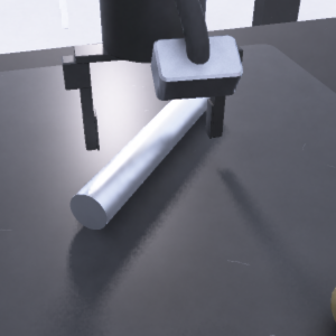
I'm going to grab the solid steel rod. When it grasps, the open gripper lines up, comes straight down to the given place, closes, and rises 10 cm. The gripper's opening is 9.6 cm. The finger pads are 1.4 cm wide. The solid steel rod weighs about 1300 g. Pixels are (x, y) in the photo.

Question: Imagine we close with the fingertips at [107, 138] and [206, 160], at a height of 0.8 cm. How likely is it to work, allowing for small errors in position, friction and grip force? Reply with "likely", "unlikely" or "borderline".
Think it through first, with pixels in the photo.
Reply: Way in: clear.
The fingers overlap it by 2.3 cm from their tips.
Width at the pads: 3.1 cm
Once gripped, the pads press on it head-on.
Weight: about 1300 g
Center of mass: [153, 142], 0.2 cm horizontally from the middle of where it's gripped
The pads can hold that.
Answer: likely
